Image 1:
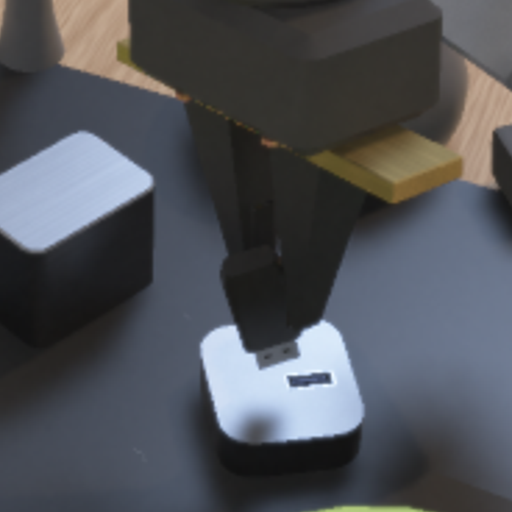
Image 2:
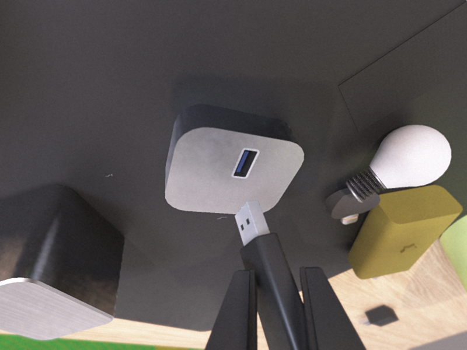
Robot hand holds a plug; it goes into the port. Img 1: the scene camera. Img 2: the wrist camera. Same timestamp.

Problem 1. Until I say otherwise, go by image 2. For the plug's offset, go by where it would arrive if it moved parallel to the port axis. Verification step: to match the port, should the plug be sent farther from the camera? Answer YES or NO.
NO
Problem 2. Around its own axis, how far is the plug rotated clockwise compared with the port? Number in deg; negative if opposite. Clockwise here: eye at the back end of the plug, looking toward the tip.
-2.8
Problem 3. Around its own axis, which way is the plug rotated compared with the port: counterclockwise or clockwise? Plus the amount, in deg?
counterclockwise, 2.8°
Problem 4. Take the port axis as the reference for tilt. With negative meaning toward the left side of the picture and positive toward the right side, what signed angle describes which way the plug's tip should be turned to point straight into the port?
+3.6°
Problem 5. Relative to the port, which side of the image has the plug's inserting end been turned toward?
Left
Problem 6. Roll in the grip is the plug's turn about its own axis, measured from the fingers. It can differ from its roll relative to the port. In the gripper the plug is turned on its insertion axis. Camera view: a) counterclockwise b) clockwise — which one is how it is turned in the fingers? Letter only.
b
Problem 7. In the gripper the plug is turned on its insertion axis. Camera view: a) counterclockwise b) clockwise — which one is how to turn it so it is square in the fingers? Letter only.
a
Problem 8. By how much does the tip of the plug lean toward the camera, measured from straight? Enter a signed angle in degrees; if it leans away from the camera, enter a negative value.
18.8°
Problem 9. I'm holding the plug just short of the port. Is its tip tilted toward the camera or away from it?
Toward the camera.
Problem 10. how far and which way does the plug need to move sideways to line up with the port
3.7 mm right
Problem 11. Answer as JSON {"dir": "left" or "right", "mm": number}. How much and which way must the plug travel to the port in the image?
{"dir": "right", "mm": 3.7}
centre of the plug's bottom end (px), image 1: (278, 357)
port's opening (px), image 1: (309, 379)
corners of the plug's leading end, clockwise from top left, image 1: (255, 357), (297, 343), (301, 357), (259, 370)
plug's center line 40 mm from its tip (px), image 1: (254, 280)
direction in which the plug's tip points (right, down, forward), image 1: [0.20, 0.49, 0.85]
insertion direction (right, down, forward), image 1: [-0.01, 0.70, 0.71]
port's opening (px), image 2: (245, 164)
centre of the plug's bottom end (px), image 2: (245, 207)
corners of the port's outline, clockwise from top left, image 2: (244, 149), (257, 151), (245, 177), (233, 175)
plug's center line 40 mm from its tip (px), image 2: (289, 338)
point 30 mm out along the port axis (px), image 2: (266, 238)
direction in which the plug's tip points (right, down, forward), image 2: [-0.29, -0.86, 0.43]
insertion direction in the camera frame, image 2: [-0.17, -0.70, 0.70]
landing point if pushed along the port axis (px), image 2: (239, 183)
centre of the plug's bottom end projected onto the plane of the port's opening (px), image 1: (276, 387)
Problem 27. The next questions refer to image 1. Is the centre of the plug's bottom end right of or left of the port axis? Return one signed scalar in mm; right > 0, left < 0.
-9.1
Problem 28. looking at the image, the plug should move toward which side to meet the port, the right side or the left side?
the right side
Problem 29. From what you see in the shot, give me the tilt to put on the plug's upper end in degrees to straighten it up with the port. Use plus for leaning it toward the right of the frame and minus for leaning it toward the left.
10.6°
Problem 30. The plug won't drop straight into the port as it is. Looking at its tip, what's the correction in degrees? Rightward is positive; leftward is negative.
-10.6°
